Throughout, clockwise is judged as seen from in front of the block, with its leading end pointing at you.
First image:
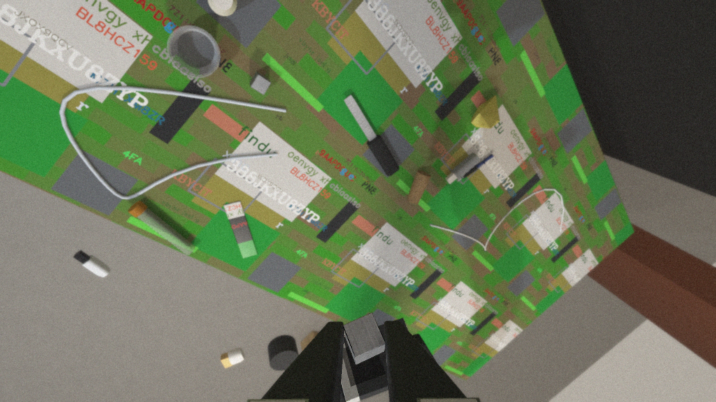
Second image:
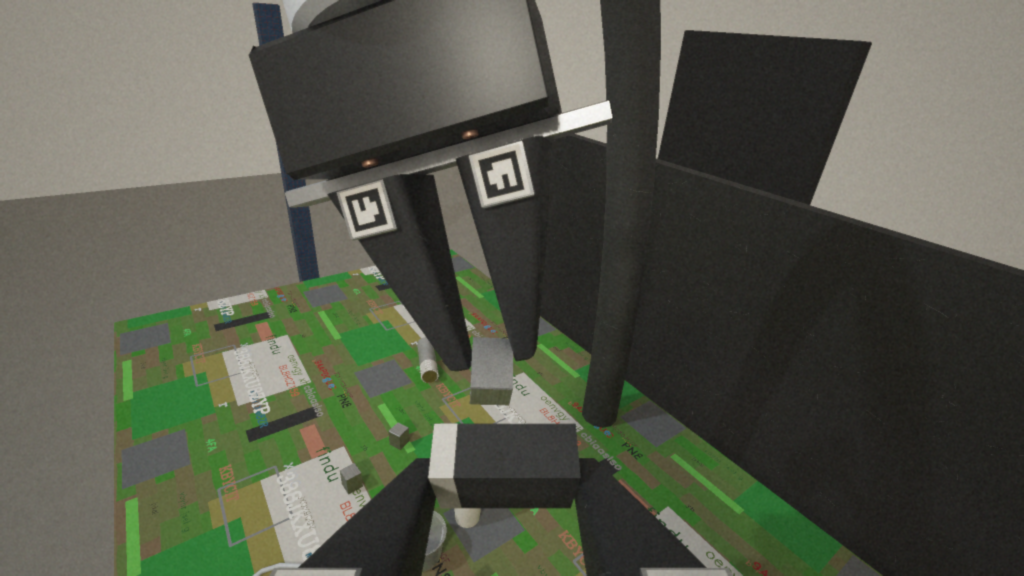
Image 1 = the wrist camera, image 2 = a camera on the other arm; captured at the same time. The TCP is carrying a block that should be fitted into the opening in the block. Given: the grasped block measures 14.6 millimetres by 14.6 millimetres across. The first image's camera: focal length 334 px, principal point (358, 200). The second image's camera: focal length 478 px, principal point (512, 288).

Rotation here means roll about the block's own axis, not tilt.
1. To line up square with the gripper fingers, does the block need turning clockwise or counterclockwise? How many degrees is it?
counterclockwise, 23°
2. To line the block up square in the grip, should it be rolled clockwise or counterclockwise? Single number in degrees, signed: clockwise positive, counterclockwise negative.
-23
